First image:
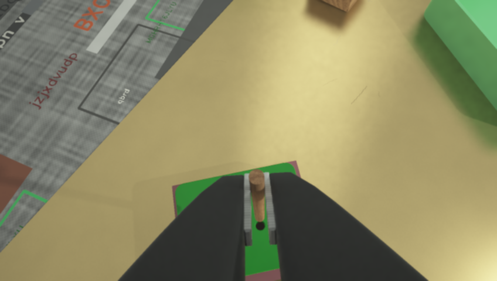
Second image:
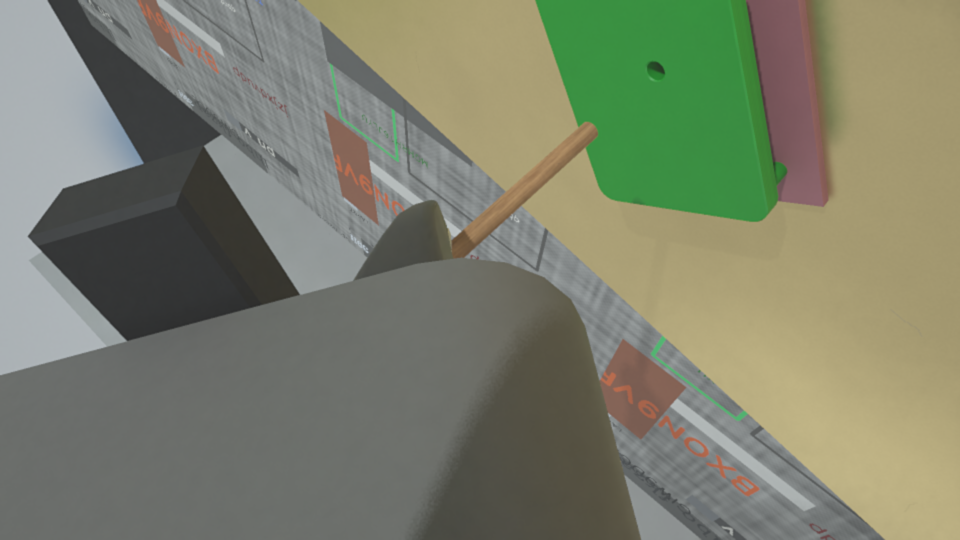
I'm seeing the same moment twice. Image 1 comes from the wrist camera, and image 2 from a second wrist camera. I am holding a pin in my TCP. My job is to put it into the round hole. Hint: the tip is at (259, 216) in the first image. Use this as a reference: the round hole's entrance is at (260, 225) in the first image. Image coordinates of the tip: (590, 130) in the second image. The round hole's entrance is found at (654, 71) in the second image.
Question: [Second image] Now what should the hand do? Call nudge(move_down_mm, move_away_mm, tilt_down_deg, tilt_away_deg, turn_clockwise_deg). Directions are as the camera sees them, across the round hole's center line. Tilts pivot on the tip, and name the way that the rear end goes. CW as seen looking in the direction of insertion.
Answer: nudge(-0.1, 0.1, 0, 0, 0)
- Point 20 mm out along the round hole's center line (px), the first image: (259, 219)
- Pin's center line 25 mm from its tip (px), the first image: (258, 205)
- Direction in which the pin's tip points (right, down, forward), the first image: [0.05, 0.41, 0.91]
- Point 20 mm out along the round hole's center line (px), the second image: (608, 113)
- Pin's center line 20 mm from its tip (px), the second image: (535, 179)
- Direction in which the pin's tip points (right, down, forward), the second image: [0.67, -0.62, 0.41]
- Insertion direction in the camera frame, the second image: [0.67, -0.62, 0.41]
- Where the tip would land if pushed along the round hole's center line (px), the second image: (655, 71)
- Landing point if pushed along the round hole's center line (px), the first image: (260, 225)
